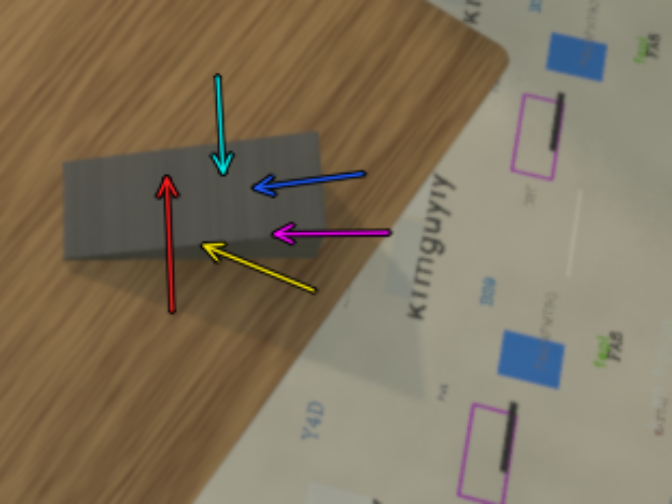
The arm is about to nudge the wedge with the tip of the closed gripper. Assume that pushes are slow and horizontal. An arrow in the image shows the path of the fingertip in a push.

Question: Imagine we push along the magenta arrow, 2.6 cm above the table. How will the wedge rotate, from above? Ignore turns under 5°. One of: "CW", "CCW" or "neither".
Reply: CW
